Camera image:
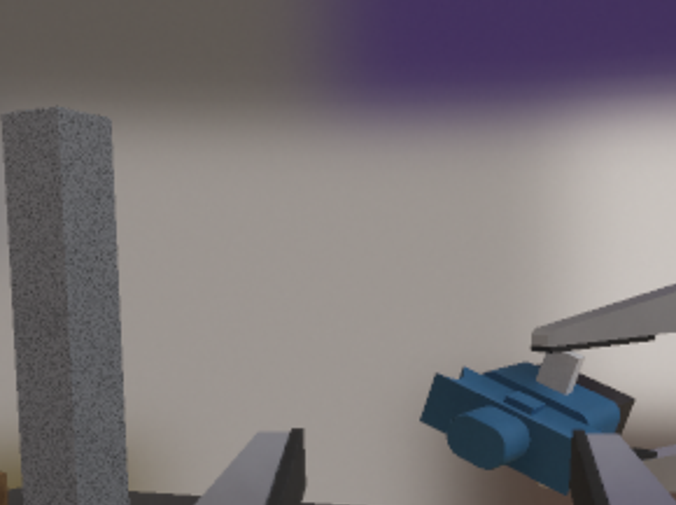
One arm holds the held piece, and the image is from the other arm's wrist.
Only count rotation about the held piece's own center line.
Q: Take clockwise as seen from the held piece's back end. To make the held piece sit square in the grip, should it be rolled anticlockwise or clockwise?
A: Clockwise
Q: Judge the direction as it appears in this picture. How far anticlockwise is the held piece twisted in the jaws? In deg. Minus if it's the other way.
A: -23
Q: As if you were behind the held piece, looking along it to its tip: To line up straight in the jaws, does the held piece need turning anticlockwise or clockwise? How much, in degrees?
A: Clockwise, 23 deg
